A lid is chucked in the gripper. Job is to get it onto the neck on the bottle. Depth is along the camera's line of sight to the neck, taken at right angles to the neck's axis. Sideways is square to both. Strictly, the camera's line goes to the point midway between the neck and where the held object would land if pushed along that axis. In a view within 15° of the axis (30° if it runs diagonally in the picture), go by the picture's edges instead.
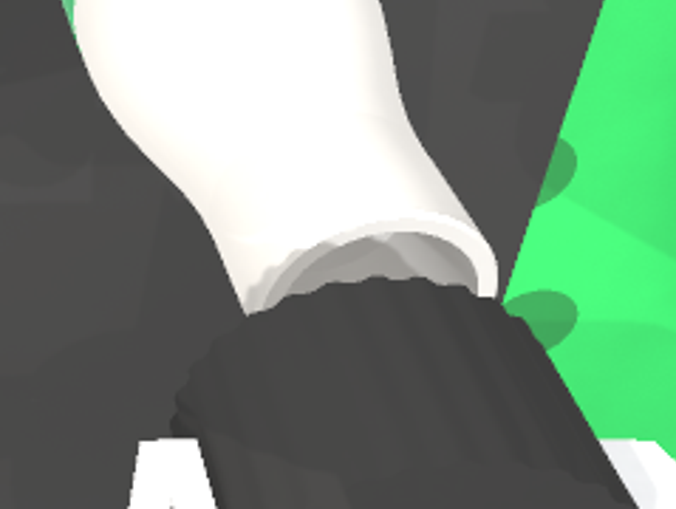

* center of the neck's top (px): [377, 307]
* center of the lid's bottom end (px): [358, 412]
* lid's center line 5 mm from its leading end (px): [385, 480]
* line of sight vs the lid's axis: 54°
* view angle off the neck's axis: 52°
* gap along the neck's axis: 8.5 mm
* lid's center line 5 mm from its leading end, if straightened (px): [390, 479]
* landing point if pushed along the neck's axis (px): [310, 313]

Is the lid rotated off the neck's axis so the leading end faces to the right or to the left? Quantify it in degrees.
3° right

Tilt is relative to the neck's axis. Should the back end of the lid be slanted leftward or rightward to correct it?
It should be slanted rightward.

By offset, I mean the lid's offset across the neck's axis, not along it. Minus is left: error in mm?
-4.5 mm

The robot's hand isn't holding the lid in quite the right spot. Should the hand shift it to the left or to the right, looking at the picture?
It should shift it to the right.
